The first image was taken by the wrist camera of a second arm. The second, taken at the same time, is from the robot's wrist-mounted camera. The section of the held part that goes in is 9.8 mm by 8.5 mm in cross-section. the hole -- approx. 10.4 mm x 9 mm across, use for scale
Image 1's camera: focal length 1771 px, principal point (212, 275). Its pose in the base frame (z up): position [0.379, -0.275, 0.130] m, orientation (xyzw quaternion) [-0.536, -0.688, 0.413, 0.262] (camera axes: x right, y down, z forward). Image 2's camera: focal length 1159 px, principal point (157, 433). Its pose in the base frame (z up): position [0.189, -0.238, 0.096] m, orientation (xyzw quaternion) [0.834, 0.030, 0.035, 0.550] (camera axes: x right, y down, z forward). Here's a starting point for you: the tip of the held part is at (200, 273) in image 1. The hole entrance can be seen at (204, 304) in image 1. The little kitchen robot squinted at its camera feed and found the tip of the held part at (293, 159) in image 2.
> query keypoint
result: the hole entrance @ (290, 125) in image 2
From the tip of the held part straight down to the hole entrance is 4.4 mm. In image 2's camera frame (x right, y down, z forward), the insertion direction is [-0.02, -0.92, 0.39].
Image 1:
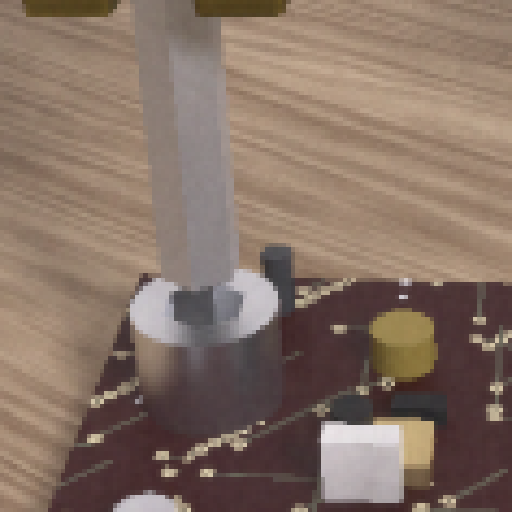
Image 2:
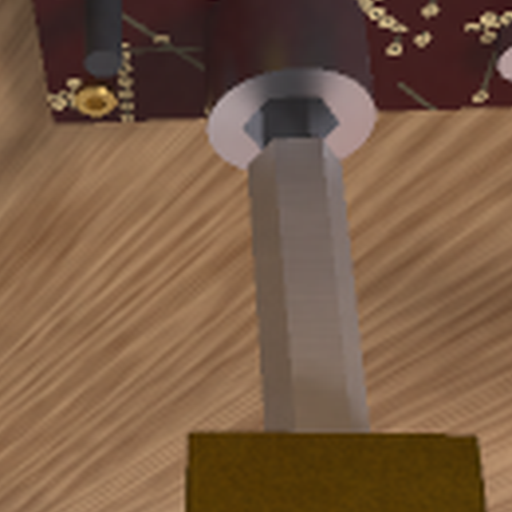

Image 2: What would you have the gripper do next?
It's lined up and straight, so guide it straight in.
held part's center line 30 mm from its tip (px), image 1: (178, 37)
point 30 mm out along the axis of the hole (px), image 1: (180, 74)
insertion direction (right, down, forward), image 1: [0.08, 0.85, 0.52]
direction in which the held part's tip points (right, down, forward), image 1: [0.08, 0.85, 0.52]
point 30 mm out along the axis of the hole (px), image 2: (313, 382)
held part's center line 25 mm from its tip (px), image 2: (312, 375)
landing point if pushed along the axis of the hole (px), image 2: (290, 125)
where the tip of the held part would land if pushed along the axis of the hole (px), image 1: (204, 304)
